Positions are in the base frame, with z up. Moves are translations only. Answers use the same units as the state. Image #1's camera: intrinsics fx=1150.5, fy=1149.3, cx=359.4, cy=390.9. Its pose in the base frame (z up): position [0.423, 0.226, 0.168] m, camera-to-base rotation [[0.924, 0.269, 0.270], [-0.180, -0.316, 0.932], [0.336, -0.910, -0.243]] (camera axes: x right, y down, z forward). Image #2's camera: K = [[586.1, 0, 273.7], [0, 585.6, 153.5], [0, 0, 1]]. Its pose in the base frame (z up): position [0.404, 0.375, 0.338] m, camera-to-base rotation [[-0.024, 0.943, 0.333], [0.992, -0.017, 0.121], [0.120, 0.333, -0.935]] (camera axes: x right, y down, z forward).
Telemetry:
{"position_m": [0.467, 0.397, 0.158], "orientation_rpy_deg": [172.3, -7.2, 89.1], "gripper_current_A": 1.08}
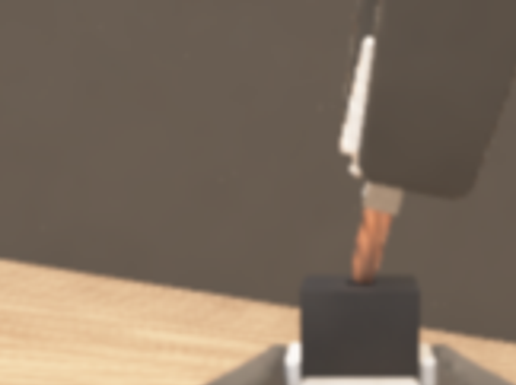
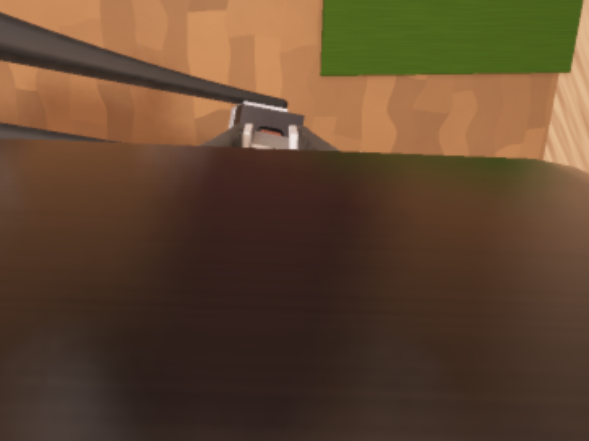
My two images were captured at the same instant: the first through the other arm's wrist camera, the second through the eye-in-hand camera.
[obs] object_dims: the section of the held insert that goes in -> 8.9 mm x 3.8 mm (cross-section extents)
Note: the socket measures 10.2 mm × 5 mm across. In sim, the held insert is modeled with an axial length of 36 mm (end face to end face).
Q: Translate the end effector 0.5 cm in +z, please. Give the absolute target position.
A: [0.467, 0.397, 0.163]
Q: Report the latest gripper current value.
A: 1.08 A
